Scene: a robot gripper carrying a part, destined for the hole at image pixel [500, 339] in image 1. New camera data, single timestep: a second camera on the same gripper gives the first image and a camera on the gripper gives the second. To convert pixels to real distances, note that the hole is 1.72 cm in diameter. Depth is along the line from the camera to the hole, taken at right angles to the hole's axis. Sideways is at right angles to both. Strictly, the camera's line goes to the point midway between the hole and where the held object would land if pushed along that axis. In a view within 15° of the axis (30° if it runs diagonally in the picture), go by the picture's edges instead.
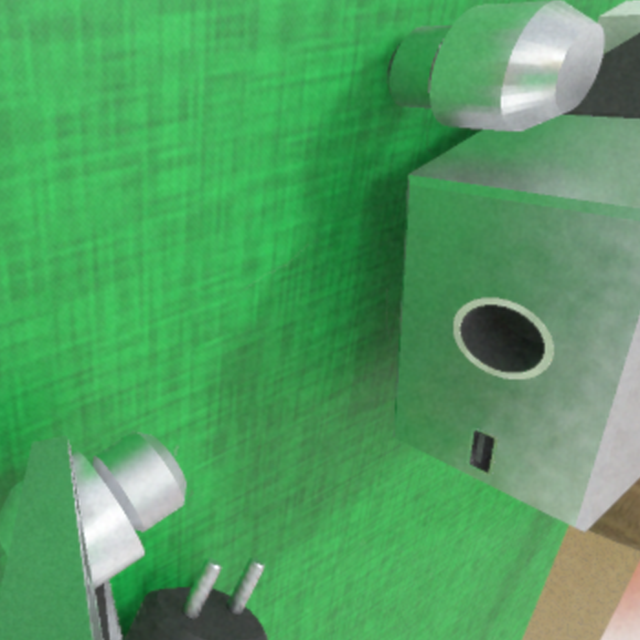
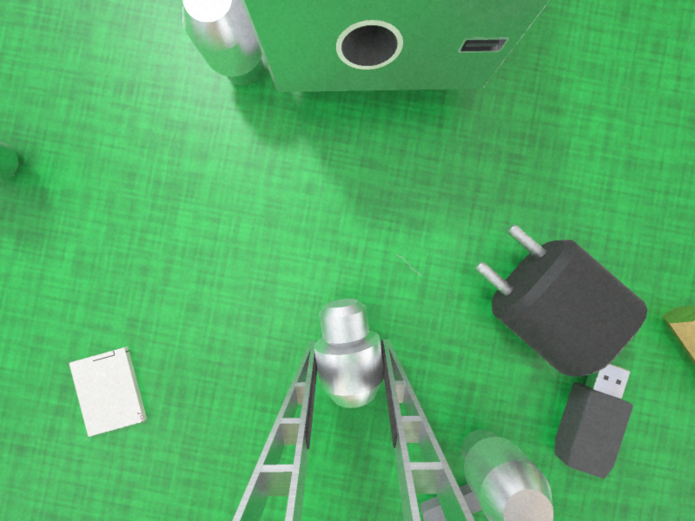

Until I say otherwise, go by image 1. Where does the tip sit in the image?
[167, 460]
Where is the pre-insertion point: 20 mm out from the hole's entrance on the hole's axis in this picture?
[442, 383]
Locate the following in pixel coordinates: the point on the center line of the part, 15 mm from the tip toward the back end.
[103, 503]
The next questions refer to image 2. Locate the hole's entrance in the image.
[369, 47]
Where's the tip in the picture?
[341, 303]
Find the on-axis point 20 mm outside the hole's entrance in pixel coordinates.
[370, 112]
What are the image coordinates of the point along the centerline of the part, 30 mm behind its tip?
[352, 382]
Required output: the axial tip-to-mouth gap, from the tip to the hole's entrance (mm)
80 mm
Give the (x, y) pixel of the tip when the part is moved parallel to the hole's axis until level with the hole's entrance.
[337, 80]
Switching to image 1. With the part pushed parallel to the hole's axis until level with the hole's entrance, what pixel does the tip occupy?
[431, 279]
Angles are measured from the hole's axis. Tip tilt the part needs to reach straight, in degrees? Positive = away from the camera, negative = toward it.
+10°
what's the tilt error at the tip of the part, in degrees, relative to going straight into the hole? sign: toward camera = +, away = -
+10°
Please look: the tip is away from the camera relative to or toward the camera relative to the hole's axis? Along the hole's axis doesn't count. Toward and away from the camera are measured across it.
Away
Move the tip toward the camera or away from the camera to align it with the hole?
Toward
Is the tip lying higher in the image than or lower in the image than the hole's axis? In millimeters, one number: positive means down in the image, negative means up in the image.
-19
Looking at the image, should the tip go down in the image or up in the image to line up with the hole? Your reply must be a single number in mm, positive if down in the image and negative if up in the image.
19
